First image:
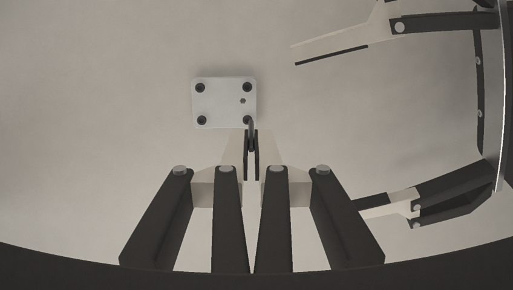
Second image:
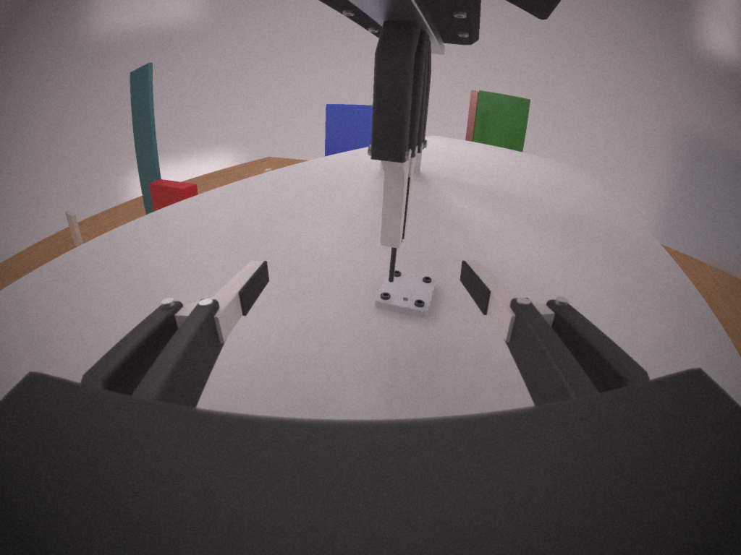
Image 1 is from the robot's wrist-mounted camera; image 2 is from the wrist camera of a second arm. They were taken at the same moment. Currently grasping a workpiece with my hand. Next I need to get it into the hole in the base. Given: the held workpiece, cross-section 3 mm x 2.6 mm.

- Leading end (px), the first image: [251, 121]
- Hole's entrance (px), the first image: [243, 100]
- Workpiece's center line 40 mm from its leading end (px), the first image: [251, 149]
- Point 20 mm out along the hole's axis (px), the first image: [242, 109]
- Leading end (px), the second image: [391, 281]
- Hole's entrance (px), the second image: [405, 299]
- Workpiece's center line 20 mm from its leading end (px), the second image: [394, 248]
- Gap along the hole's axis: 13 mm
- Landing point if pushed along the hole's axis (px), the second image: [389, 300]
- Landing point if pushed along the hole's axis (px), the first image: [251, 115]
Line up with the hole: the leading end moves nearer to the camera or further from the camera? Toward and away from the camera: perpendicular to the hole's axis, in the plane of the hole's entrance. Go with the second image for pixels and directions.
Further
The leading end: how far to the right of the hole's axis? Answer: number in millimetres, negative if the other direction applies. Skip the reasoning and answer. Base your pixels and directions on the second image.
-9
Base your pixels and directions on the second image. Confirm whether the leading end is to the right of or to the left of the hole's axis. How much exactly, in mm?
Left, 9 mm
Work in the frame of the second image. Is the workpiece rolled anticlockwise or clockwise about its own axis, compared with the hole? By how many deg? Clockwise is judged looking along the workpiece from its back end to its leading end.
Can't tell exactly from this view: somewhere between 23° clockwise and 23° anticlockwise. I'd look again from closer, or from another side.
